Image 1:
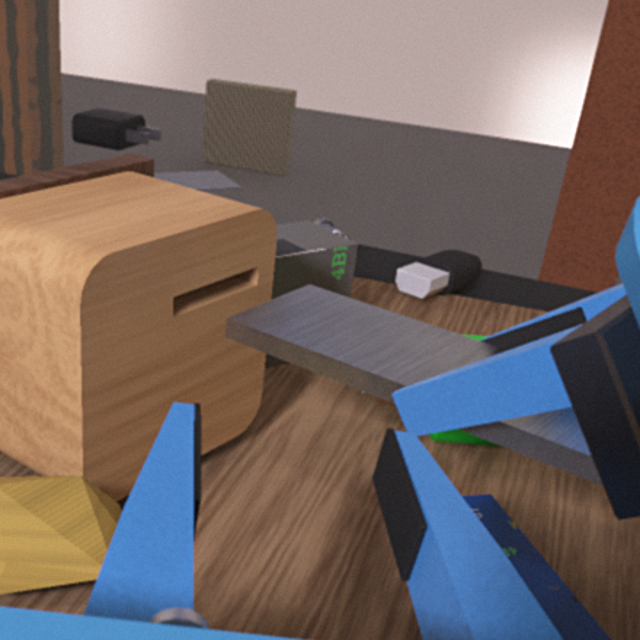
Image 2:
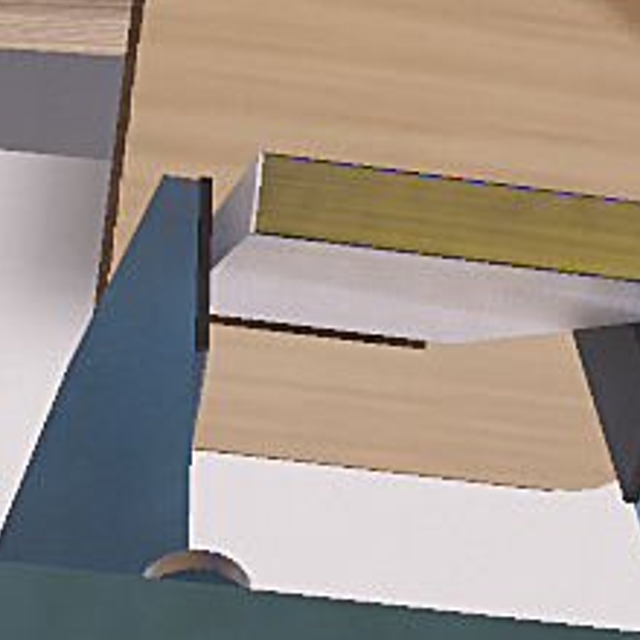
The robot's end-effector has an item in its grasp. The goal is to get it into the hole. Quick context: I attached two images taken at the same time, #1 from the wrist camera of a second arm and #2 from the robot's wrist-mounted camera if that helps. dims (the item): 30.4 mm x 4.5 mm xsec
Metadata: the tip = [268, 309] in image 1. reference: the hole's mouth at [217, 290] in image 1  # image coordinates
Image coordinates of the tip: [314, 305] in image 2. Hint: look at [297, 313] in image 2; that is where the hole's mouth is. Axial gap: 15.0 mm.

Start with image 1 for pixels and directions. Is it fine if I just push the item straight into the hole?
Yes. It's lined up and straight, so push it straight in.
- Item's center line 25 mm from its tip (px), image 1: [362, 343]
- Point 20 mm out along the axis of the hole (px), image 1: [286, 315]
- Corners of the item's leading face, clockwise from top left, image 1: [226, 317], [308, 284], [306, 302], [224, 337]
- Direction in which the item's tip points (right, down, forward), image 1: [-0.75, -0.38, 0.54]
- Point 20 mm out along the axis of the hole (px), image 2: [321, 304]
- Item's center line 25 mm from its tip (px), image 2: [351, 292]
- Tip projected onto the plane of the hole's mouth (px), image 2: [296, 312]
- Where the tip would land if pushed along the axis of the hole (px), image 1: [217, 291]
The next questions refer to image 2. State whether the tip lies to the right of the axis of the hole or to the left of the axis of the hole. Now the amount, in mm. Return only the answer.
0.1 mm left
